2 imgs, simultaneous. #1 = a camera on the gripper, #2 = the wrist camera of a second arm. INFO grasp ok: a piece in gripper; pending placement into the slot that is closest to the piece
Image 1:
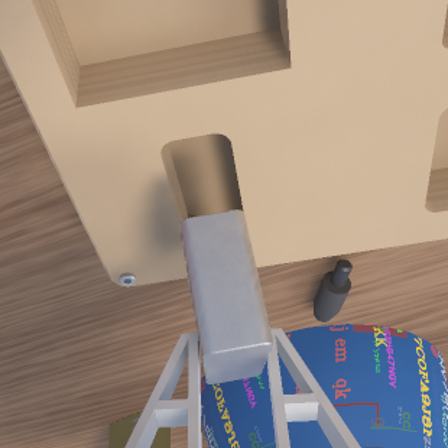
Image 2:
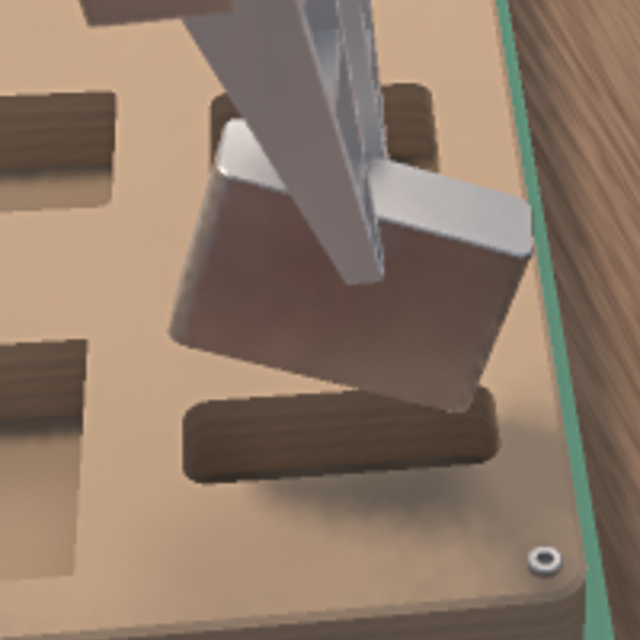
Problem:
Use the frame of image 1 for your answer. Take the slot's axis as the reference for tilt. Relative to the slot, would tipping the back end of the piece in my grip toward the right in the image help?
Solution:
No
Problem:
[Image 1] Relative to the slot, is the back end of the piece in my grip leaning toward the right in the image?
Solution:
Yes
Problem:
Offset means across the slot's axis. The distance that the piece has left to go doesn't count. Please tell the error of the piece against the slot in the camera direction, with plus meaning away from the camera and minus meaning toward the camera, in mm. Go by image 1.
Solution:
-1 mm
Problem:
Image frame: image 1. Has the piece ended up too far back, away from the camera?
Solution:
No
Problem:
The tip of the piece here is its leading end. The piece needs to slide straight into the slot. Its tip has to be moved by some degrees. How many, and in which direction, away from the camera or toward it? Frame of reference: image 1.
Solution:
19 degrees, away from the camera.
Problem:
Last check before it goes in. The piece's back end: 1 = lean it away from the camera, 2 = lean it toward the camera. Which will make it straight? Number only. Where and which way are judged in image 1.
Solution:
2
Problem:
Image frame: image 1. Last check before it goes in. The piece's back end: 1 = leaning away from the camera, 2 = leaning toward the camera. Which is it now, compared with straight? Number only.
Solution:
1
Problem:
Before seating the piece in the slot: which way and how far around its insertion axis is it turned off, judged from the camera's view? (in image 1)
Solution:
clockwise 6°
